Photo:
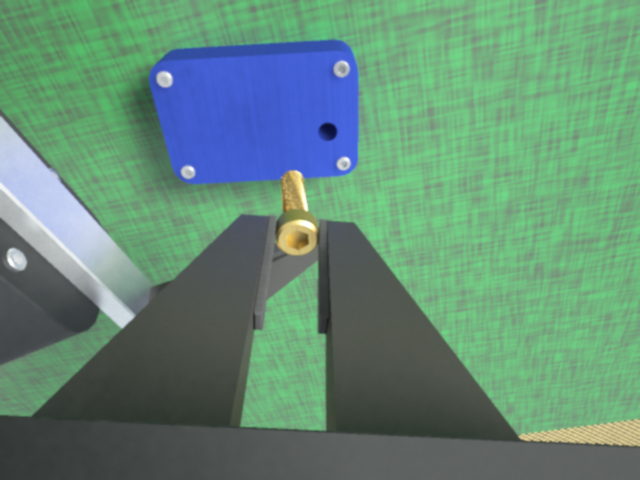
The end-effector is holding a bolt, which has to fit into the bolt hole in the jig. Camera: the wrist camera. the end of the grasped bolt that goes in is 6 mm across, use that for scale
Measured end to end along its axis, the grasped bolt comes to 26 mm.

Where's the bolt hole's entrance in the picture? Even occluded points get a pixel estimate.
(327, 131)

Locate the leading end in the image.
(292, 180)

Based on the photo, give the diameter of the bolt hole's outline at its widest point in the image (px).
20 px

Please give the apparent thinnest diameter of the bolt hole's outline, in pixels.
19 px

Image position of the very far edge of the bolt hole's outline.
(327, 141)

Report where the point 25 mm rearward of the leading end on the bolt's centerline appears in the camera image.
(297, 236)

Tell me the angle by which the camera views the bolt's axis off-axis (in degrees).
29 degrees

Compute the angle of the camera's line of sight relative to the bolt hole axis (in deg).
23 degrees

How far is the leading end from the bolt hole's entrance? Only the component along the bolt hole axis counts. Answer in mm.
46.2 mm

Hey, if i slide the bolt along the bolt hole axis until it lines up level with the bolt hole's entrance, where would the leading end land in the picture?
(296, 115)

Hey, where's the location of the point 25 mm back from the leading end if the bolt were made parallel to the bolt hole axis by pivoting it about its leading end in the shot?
(288, 236)

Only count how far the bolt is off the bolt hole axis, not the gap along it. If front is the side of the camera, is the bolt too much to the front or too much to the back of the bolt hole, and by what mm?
Too much to the front, 6.2 mm.

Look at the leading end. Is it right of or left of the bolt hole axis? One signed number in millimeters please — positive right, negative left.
-10.9
